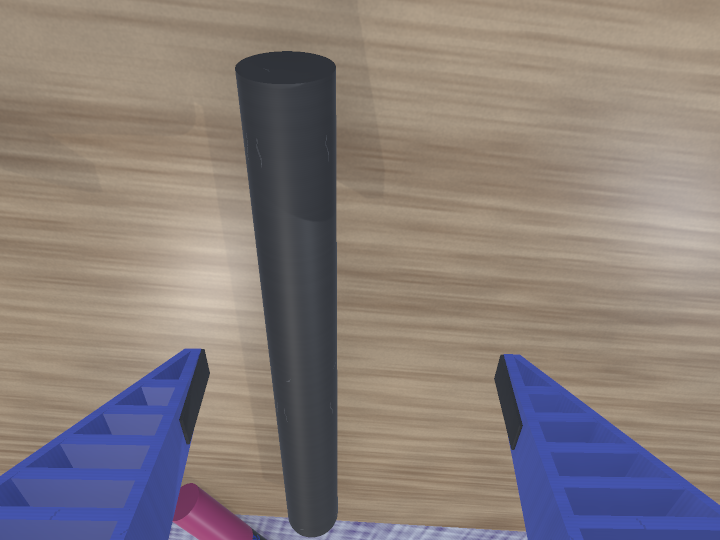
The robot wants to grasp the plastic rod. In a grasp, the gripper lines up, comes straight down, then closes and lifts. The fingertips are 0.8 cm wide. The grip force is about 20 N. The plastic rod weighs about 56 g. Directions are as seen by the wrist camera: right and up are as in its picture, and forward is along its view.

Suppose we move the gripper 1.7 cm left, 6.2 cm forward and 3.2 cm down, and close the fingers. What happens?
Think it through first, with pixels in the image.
Open fingertips: (208, 422) and (402, 426)
Their height above the table: 1.1 cm
Way in: clear.
The fingers overlap it by 1.0 cm from their tips.
Width at the pads: 1.9 cm
Once gripped, the pads press on it about 5° from head-on.
Weight: about 56 g
Center of mass: (304, 364), 3.0 cm horizontally from the middle of where it's gripped
The pads can hold that.
Answer: It's held firmly, and lifts cleanly.
